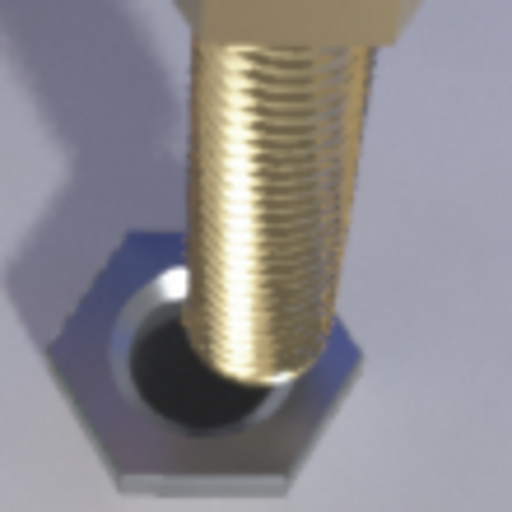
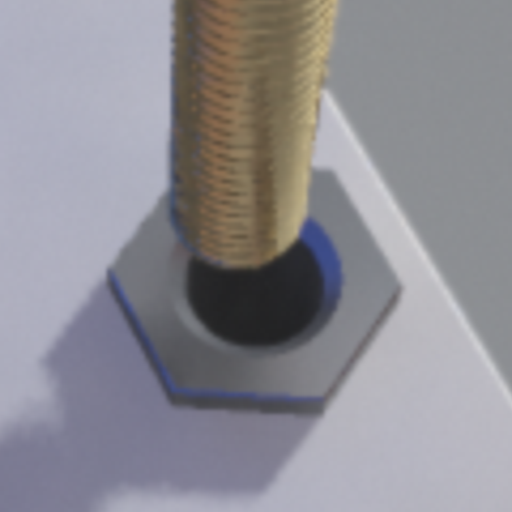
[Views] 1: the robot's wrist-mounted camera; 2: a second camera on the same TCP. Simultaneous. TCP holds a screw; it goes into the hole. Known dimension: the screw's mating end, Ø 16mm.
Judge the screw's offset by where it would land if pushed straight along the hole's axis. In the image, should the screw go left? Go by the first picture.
Yes
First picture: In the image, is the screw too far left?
No
